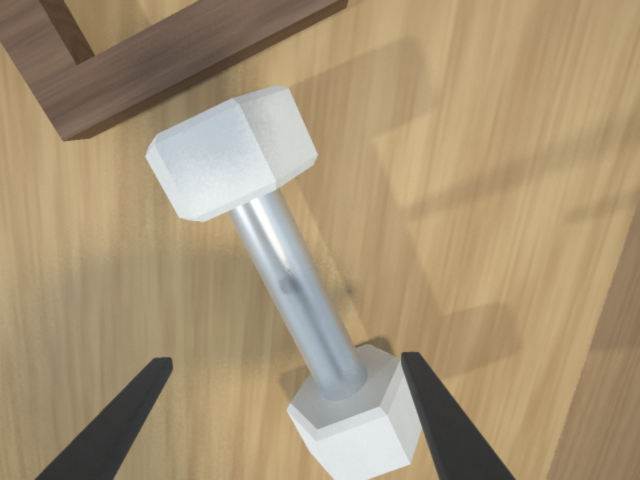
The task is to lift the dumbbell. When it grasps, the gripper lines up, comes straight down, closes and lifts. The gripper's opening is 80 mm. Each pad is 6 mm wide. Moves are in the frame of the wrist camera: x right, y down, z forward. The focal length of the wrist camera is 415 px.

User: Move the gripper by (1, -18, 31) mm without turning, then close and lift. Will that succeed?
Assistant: No.

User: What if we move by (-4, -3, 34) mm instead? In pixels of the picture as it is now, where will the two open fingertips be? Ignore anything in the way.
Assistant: (190, 334) and (376, 330)

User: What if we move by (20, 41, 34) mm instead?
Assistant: (246, 434) and (431, 430)

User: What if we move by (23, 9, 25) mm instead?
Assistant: (250, 367) and (446, 363)

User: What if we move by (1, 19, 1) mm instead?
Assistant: (175, 415) and (402, 410)
